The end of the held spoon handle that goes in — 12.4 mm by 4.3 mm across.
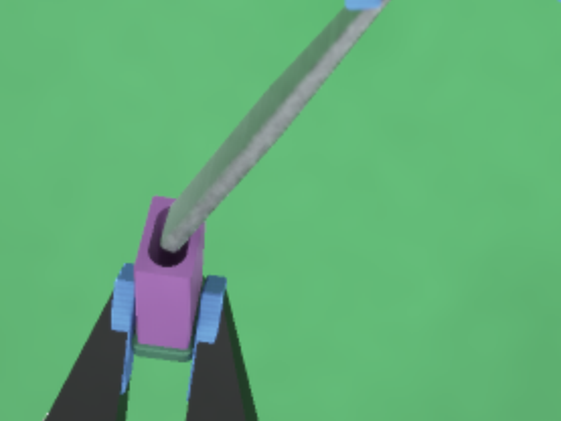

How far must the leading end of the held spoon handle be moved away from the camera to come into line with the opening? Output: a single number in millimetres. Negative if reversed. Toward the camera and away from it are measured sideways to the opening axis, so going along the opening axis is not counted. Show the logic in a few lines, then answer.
Leading end at (168, 234), opening at (171, 235)
Gap along the axis ≈ 7.3 mm
Pushed straight in, it lands at (168, 252)
Its miss has a component of 16.3 px toward the camera
Scale that way ≈ 3.7 px/mm
Offset = 16.3 / 3.7 = 4.4 mm
=> 4.4
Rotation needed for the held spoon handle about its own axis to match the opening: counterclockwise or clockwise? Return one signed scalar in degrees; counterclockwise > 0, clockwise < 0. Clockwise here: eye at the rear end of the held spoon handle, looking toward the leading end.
0
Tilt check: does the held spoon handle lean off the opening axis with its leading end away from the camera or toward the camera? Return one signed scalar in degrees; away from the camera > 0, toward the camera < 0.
5
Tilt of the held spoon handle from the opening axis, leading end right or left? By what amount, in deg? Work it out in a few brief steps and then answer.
Leading end at (168, 234)
50 mm back along its center line: (270, 116)
If it were straight, that would be at (169, 83)
The difference has a component of 101.8 px right
At about 5.62 px/mm, that's 101.8 / 5.62 = 18.1 mm
Its rear end leans asin(18.1 / 50) = 21° that way, so its leading end points left
=> 21° left
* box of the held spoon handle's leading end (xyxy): [160, 220, 175, 249]
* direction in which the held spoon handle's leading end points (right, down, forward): [-0.54, 0.49, 0.68]
